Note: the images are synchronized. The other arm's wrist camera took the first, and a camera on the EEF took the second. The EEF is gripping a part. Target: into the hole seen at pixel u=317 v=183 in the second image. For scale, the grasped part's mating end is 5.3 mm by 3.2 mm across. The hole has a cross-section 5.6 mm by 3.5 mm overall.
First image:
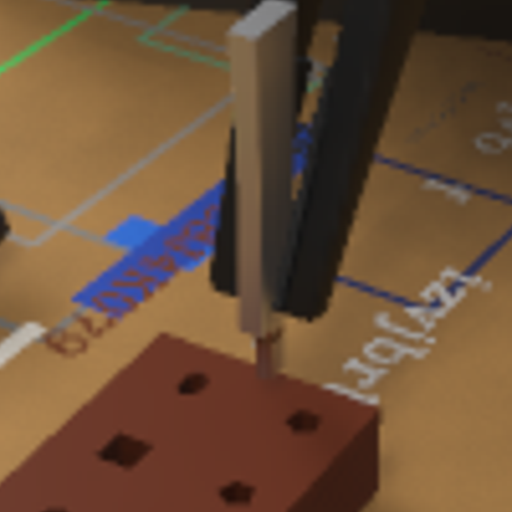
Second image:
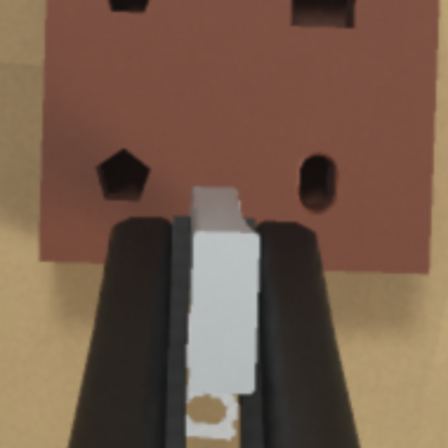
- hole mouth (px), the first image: (193, 383)
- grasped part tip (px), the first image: (270, 370)
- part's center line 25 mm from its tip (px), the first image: (266, 224)
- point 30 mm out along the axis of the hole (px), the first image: (183, 209)
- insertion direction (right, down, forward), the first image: [0.04, 0.72, 0.69]
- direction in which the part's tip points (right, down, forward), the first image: [0.04, 0.72, 0.69]
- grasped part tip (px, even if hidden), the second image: (210, 235)
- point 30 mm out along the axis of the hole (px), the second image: (345, 206)
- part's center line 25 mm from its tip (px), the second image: (215, 262)
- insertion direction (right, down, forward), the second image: [0.01, -0.04, 1.00]
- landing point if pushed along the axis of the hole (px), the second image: (210, 232)
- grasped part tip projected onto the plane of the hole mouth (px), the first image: (270, 385)
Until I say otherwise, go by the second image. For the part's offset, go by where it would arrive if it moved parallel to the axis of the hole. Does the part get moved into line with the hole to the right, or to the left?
right
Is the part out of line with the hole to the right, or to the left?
left
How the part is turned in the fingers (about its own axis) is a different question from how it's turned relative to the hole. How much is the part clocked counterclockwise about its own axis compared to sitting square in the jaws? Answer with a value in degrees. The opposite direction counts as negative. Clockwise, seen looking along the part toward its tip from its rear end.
0
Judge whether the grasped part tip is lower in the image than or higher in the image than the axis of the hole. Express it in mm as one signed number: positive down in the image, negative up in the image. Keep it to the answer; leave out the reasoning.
5
